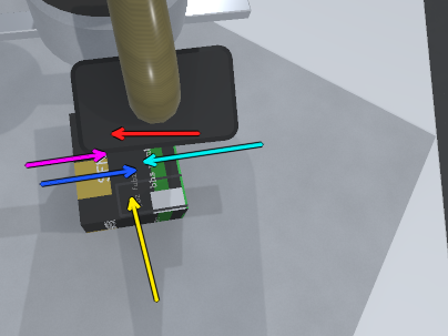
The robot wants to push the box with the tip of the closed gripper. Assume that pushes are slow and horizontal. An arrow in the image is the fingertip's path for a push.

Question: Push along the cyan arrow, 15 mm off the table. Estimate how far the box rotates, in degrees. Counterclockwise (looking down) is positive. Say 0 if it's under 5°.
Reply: 0
